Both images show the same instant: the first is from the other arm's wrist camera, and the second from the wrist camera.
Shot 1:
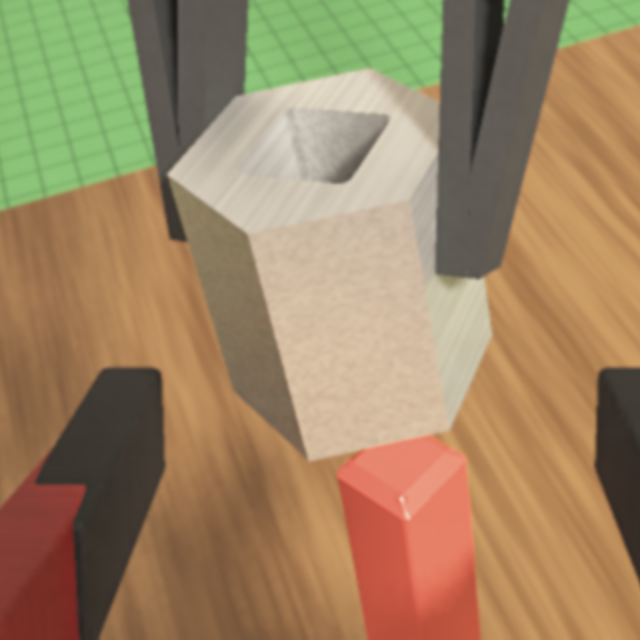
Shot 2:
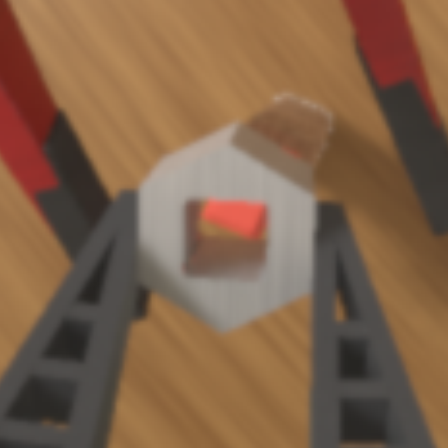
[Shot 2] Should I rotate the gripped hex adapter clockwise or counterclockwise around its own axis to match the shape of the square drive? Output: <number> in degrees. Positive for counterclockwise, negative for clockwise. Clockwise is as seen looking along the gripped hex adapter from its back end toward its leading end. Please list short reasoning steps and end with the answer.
Across its leading end, its midline runs from x=162, y=198 to x=310, y=207
Matched to the square drive, that would run from x=167, y=174 to x=305, y=230
So it's rolled about 20° counterclockwise
So: -20
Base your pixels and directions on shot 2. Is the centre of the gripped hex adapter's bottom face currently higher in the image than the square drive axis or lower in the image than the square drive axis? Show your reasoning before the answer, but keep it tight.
Leading end at x=236, y=203, square drive at x=240, y=204
Gap along the axis ≈ 15.0 mm
Pushed straight on, it lands at x=248, y=188
Its miss has a component of 16.3 px up in the image
Scale that way ≈ 6.32 px/mm
Offset = 16.3 / 6.32 = 2.6 mm
So: higher
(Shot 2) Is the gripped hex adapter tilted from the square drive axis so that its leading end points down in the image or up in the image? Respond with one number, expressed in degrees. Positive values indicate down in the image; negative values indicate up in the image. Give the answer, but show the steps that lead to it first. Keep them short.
Leading end at x=236, y=203
20 mm back along its center line: x=227, y=233
If it were straight, that would be at x=216, y=228
The difference has a component of 4.5 px down in the image
At about 7.87 px/mm, that's 4.5 / 7.87 = 0.6 mm
Its back end leans asin(0.6 / 20) = 2° that way, so its leading end points up in the image
So: -2
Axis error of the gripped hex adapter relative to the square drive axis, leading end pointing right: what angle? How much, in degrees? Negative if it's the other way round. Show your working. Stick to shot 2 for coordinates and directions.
Leading end at x=236, y=203
20 mm back along its center line: x=227, y=233
If it were straight, that would be at x=216, y=228
The difference has a component of 11.1 px right
At about 8.23 px/mm, that's 11.1 / 8.23 = 1.3 mm
Its back end leans asin(1.3 / 20) = 4° that way, so its leading end points left
So: -4
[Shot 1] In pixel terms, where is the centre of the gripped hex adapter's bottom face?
x=363, y=365
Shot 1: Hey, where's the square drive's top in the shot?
x=399, y=456
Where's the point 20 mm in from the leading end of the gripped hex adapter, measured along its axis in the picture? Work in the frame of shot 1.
x=323, y=184
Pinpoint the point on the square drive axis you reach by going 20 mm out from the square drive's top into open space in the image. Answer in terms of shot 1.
x=379, y=307
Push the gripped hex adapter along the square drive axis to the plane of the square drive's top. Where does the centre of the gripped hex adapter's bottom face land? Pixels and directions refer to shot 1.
x=380, y=474
